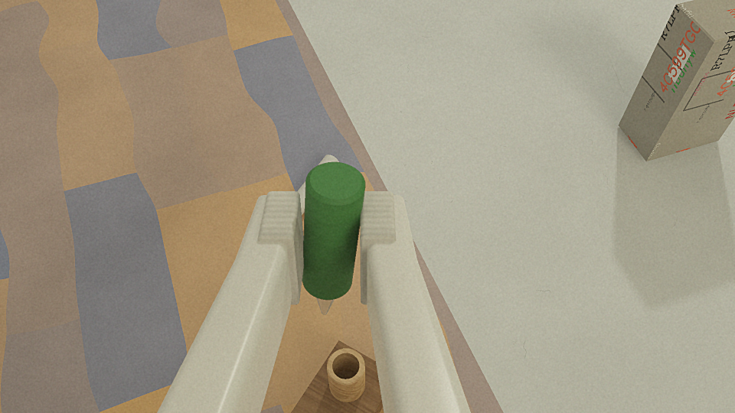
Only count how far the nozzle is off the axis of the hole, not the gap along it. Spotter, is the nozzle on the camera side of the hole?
No
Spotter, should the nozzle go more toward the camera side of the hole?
Yes
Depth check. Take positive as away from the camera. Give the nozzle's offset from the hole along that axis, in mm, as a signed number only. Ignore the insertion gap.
+3
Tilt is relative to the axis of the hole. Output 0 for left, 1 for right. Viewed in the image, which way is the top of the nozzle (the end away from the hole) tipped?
1
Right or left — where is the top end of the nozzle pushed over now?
It is pushed over to the right.
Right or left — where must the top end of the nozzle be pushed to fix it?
It must be pushed to the left.
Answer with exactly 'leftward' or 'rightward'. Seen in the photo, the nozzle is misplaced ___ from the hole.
leftward
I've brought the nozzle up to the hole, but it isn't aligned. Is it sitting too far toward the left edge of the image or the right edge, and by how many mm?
The left edge, 5 mm
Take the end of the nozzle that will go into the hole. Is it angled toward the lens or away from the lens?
Toward the lens
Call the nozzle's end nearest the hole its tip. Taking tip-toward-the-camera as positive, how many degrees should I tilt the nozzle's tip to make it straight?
-6 degrees
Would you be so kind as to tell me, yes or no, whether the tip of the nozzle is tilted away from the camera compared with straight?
No
